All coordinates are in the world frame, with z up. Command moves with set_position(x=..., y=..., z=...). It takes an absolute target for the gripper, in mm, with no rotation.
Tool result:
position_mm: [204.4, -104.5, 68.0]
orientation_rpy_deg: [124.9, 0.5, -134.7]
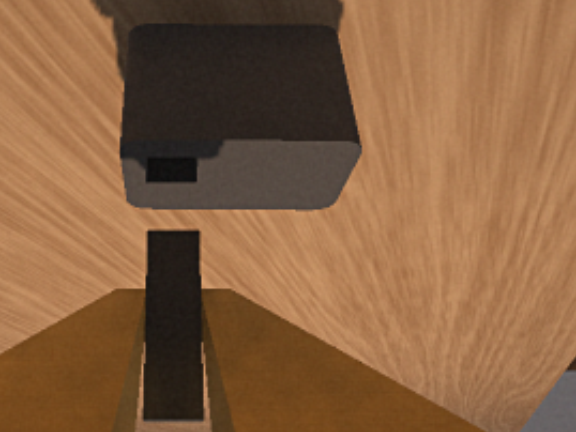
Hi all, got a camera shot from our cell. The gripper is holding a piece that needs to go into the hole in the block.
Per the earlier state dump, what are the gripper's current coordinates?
[204.4, -104.5, 68.0]

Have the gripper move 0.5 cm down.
set_position(x=204.4, y=-104.5, z=63.0)
